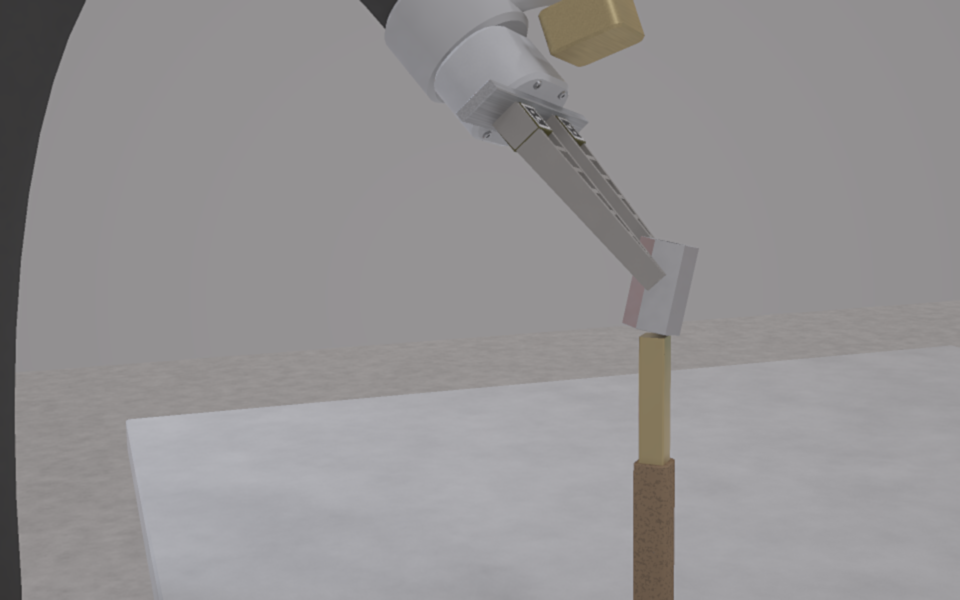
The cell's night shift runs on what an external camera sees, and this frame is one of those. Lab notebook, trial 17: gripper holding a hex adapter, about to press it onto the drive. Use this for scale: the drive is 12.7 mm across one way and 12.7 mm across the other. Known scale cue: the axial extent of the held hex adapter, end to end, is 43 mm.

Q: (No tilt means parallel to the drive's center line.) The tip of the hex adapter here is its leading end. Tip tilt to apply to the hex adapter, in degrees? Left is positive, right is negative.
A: -12°

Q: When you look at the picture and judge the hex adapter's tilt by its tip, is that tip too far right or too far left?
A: The tip is too far left.

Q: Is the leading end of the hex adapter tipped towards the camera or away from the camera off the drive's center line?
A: towards

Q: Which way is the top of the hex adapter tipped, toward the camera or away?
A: away

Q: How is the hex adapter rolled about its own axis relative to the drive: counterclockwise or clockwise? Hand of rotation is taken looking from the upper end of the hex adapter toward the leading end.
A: clockwise

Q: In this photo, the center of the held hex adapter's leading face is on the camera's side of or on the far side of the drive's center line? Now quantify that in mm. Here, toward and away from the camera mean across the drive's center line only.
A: Hard to tell from this view: probably between 4.0 mm to the camera's side and 7.0 mm to the far side. I'd look again from closer, or from another side.

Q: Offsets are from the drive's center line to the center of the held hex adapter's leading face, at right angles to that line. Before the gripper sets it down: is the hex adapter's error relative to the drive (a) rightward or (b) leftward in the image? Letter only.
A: b

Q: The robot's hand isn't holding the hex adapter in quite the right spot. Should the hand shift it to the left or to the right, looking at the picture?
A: It should shift it to the right.

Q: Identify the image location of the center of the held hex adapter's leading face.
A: [650, 329]

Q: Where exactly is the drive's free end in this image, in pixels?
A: [655, 335]

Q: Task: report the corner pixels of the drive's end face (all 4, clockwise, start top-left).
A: [638, 336], [646, 332], [671, 333], [664, 338]

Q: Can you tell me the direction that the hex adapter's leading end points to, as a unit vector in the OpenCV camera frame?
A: [-0.20, 0.97, 0.09]

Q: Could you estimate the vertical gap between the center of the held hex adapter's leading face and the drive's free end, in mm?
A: 2.9 mm

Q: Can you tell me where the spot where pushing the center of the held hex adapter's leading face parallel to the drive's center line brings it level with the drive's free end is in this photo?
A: [650, 335]
